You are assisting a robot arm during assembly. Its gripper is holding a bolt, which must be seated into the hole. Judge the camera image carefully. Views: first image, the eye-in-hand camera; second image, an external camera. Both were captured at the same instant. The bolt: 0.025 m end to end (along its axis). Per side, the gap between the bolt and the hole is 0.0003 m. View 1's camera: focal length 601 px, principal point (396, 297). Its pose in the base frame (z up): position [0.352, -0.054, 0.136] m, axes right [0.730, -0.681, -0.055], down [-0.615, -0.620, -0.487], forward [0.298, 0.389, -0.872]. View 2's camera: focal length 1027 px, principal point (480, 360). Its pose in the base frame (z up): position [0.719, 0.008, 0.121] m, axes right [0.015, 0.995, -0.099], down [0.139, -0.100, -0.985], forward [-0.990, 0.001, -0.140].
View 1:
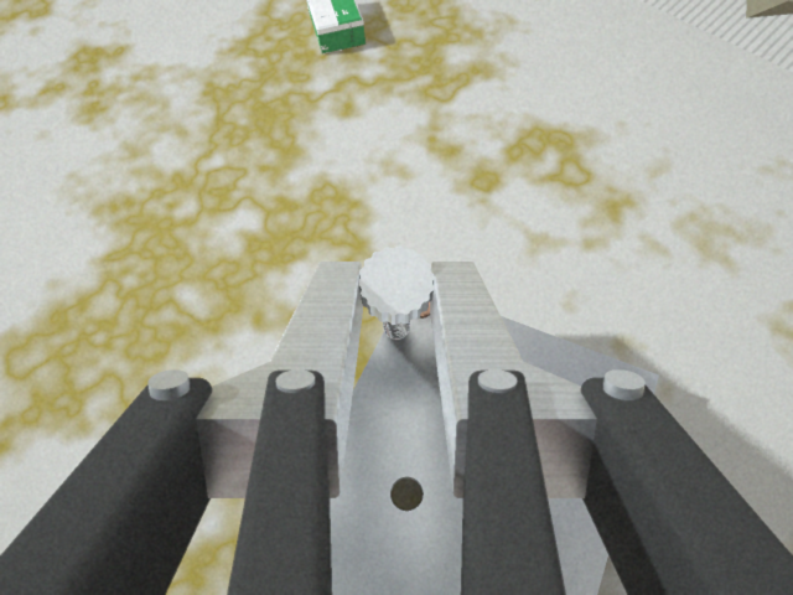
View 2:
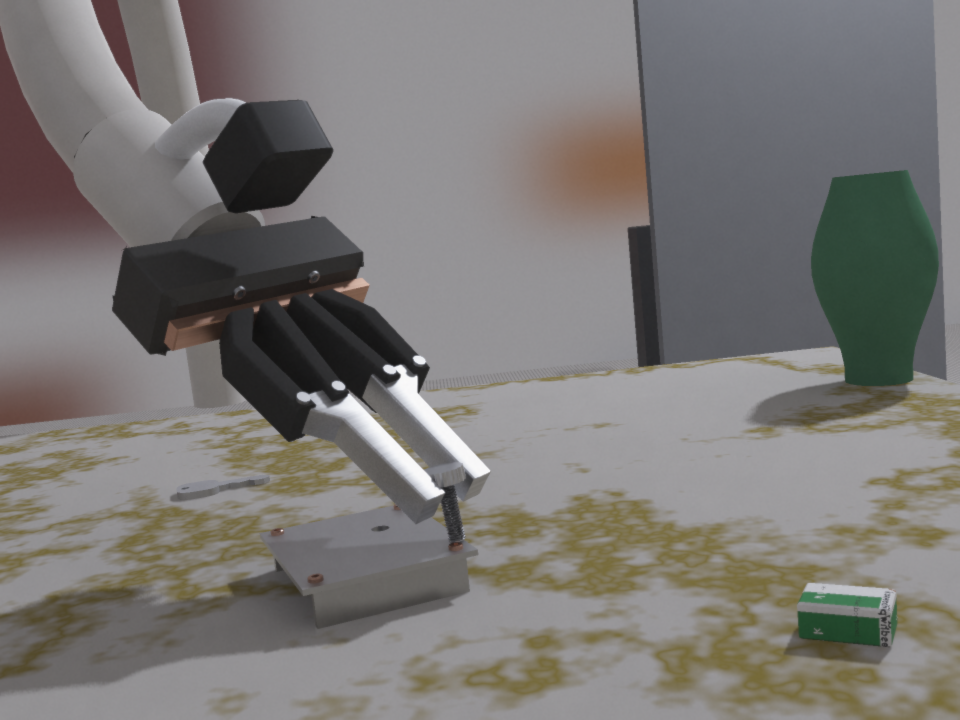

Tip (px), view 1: (396, 327)
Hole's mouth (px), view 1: (406, 493)
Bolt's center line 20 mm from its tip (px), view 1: (396, 290)
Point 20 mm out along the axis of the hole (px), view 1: (402, 469)
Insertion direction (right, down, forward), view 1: [0.05, 0.49, 0.87]
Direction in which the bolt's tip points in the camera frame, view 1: [0.00, 0.41, 0.91]
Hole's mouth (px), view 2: (380, 528)
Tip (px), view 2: (457, 539)
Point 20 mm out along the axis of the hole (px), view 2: (373, 474)
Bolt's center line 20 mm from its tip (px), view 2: (444, 482)
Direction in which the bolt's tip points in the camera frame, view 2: [0.20, 0.97, 0.12]
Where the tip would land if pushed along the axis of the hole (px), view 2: (457, 541)
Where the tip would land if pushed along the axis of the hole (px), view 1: (396, 328)
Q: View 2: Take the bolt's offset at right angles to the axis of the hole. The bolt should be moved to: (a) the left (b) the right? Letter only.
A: a
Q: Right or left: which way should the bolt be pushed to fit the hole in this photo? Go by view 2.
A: It should be pushed to the left.
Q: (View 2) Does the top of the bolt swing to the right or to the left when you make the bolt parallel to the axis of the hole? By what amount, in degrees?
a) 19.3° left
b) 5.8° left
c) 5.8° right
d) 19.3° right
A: c
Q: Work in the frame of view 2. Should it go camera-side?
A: No.
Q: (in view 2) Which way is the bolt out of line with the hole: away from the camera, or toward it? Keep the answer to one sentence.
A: It is out of line toward the camera.
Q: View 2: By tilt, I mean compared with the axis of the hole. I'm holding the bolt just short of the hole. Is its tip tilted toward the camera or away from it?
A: Toward the camera.
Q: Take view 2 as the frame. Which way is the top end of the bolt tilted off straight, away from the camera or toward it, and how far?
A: Away from the camera, 1.7 degrees
